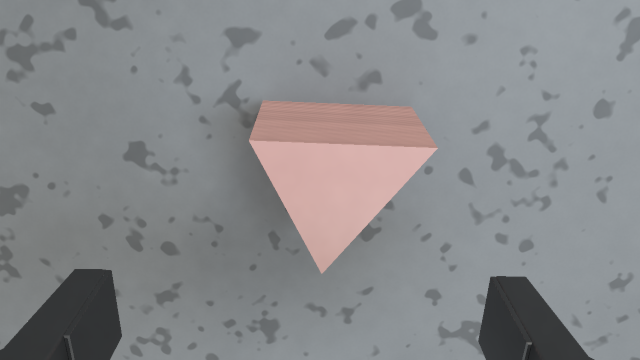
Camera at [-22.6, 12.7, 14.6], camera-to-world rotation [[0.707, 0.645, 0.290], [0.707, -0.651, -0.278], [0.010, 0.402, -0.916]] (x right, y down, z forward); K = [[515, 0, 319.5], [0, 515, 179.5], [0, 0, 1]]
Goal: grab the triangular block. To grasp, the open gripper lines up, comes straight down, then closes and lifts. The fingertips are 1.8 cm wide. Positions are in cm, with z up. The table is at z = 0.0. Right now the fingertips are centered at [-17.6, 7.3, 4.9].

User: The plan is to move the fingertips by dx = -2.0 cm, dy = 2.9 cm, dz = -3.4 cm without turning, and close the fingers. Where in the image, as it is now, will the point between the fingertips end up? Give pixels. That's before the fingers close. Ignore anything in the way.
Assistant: [327, 116]

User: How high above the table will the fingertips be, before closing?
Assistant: 1.5 cm

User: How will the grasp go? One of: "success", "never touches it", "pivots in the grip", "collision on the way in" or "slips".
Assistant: success

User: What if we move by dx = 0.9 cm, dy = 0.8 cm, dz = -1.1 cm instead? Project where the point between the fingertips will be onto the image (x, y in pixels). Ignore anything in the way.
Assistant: [349, 282]

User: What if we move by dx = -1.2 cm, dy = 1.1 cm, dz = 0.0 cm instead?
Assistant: [299, 246]

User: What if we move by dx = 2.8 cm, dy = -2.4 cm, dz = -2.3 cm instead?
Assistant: [315, 359]

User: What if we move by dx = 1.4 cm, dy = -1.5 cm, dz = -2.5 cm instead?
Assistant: [300, 309]
